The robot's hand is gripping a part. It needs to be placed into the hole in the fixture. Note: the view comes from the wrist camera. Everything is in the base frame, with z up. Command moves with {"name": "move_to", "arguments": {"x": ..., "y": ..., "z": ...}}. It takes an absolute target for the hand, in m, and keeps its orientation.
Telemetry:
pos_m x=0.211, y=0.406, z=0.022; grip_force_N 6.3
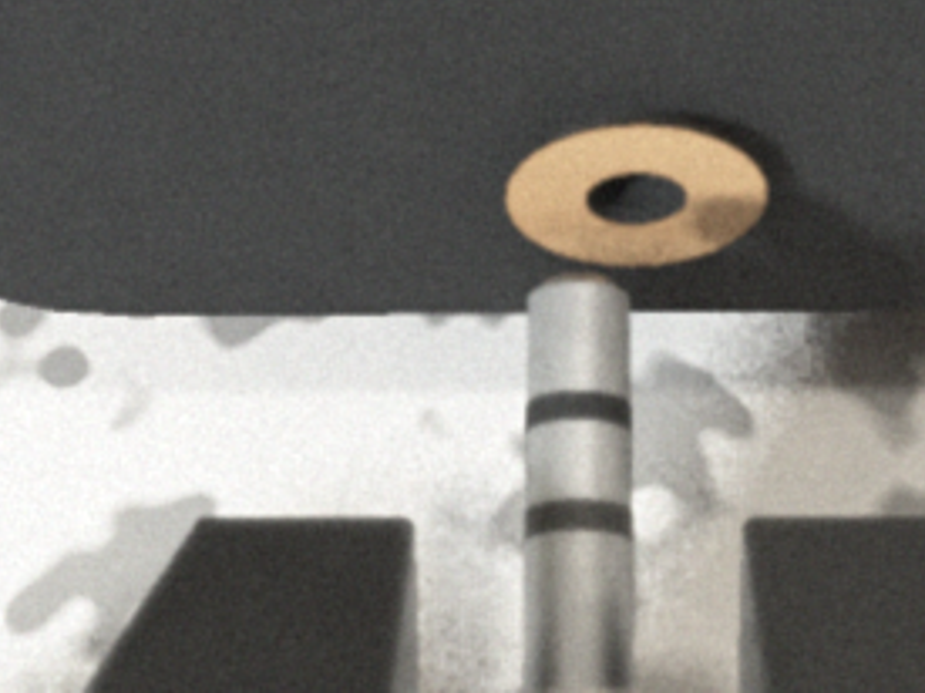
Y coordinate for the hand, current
0.406 m
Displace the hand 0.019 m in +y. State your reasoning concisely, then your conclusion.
Now at x=0.211, y=0.406, z=0.022
Move by x=0.000, y=0.019, z=0.000
x: 0.211 + 0.000 = 0.211
y: 0.406 + 0.019 = 0.425
z: 0.022 + 0.000 = 0.022
=> {"name": "move_to", "arguments": {"x": 0.211, "y": 0.425, "z": 0.022}}
